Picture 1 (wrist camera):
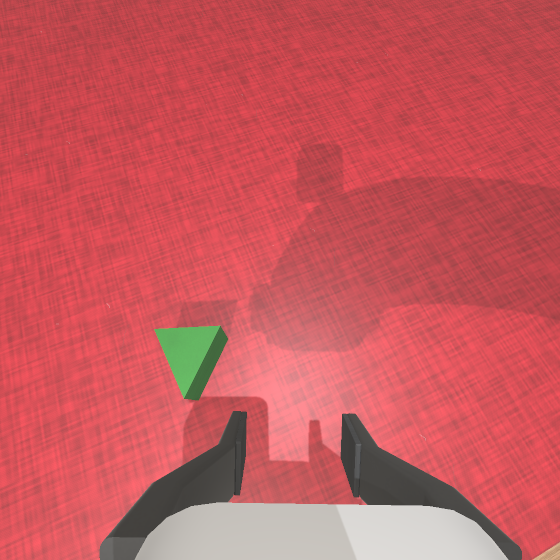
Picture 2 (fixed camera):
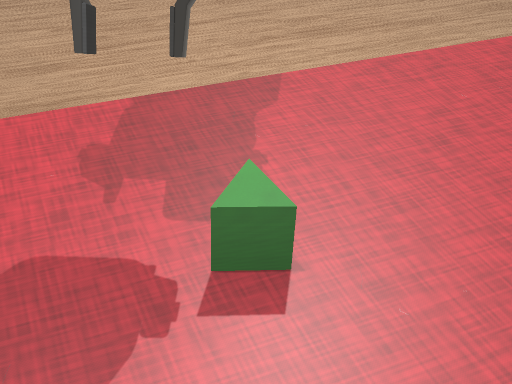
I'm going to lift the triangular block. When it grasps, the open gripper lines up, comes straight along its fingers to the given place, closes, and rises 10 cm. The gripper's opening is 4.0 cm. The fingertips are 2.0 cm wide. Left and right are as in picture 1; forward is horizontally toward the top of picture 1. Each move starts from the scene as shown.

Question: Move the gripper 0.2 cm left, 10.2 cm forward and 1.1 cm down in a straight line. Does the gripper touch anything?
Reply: No

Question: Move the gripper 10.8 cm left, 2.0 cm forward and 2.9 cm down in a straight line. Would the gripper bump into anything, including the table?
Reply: No

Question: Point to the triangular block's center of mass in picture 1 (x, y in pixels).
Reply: (193, 355)

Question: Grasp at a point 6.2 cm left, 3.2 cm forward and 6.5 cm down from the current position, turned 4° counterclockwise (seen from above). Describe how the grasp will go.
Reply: It's held firmly, and lifts cleanly.

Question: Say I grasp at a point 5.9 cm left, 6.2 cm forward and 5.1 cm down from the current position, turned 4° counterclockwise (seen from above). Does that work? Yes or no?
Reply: No

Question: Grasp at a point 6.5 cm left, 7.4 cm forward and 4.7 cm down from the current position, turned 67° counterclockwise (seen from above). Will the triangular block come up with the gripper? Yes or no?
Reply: No

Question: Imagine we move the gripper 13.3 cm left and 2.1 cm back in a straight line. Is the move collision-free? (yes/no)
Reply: yes

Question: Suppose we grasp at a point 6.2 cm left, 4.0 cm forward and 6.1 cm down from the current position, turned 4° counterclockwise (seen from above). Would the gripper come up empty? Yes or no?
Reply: No
